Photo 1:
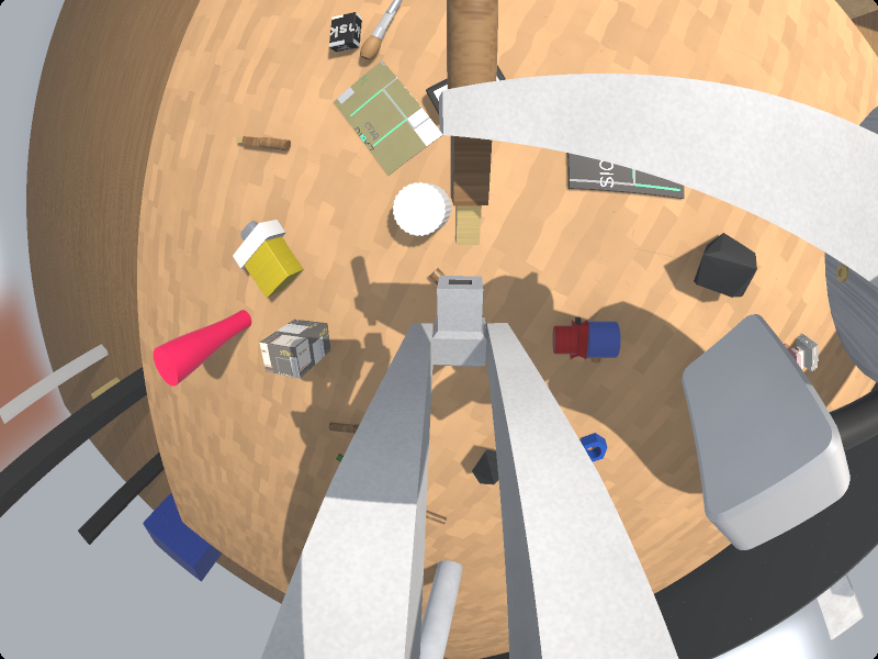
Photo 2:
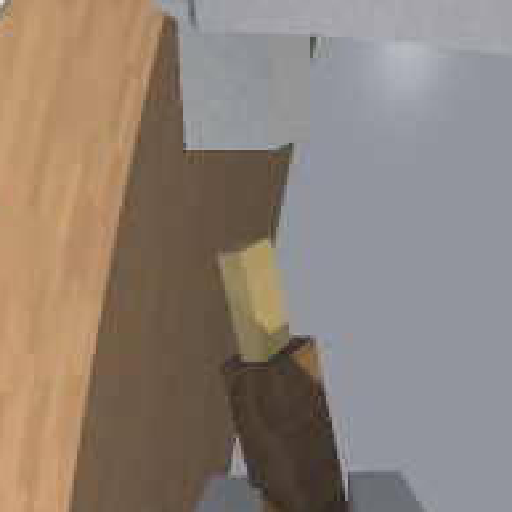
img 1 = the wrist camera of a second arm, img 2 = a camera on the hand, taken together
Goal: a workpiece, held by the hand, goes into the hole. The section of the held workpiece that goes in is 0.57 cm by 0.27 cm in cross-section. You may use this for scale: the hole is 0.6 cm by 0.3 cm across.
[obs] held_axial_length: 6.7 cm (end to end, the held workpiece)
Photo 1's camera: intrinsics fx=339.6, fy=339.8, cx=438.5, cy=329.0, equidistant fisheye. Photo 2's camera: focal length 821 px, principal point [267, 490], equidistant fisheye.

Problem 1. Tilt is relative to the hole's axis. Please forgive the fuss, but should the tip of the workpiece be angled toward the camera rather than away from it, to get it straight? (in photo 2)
Yes
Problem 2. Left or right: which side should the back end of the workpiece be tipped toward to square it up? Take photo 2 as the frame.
Left
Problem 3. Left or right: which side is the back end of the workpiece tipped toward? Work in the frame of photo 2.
Right
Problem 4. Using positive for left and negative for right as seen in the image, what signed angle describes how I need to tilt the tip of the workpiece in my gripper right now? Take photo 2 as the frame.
-9.8°
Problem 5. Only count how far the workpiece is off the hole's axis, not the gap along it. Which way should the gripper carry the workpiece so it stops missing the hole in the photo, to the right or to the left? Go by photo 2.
It should carry it to the right.
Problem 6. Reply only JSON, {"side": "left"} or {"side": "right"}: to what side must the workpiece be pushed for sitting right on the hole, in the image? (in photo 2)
{"side": "right"}
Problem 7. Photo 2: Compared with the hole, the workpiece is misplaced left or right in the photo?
Left
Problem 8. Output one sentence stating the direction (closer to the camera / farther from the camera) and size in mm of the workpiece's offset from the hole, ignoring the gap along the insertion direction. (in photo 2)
The workpiece is 1.2 mm closer to the camera.
